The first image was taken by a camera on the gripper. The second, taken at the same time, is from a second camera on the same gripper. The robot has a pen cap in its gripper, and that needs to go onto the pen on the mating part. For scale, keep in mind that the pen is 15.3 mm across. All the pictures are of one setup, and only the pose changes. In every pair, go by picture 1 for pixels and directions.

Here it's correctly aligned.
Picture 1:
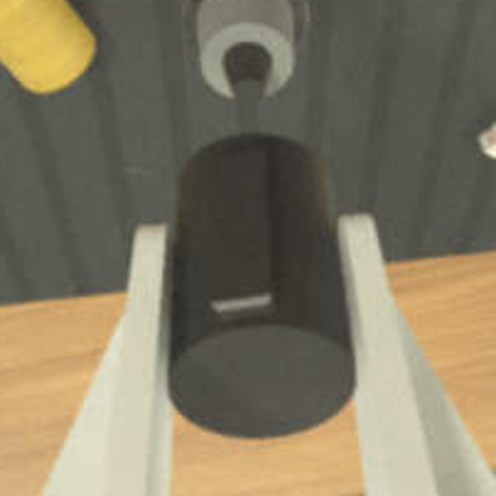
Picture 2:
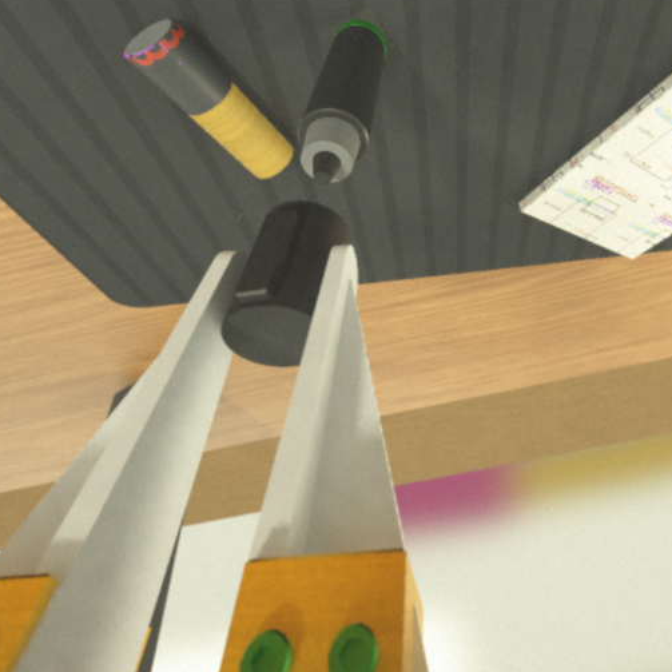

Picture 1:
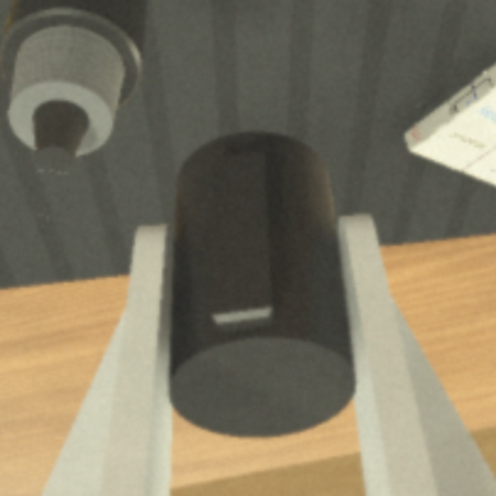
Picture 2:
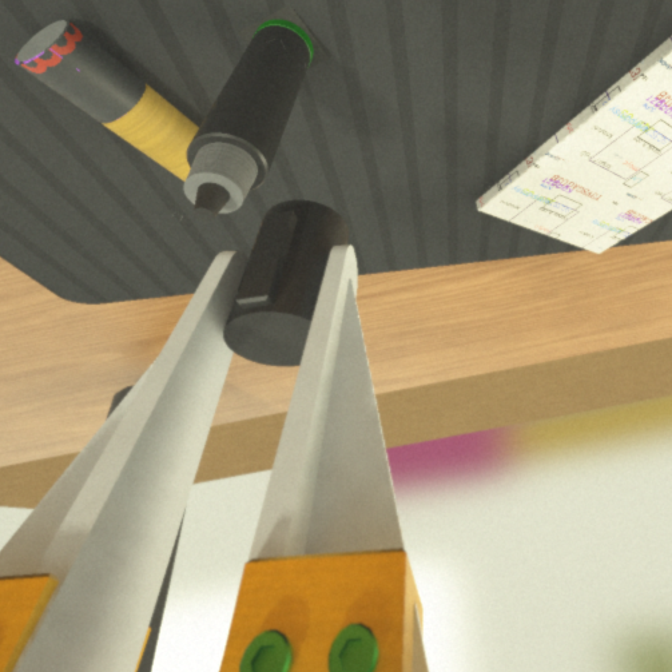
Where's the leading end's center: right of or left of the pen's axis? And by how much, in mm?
Right, 25.2 mm
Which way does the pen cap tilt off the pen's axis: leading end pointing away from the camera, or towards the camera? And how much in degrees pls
0°
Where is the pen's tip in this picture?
(54, 159)

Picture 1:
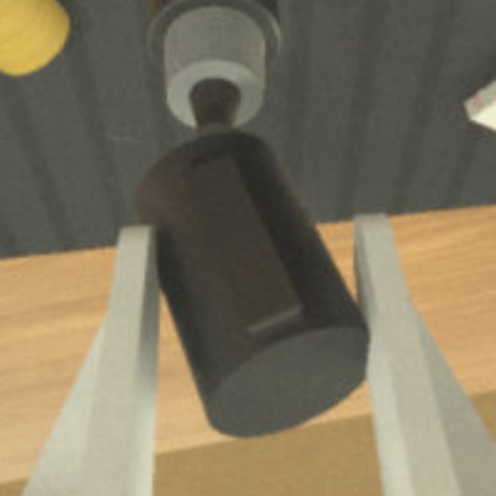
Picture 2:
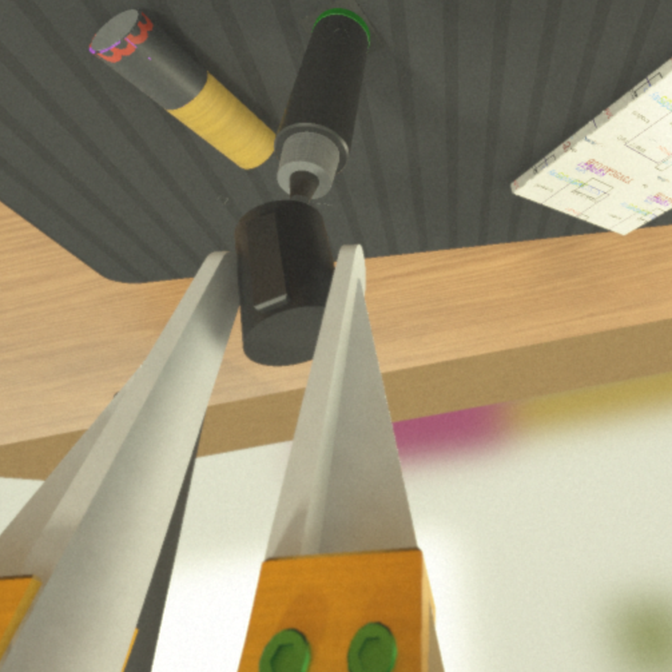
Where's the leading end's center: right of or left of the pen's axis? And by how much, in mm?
Left, 0.9 mm
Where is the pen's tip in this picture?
(215, 133)
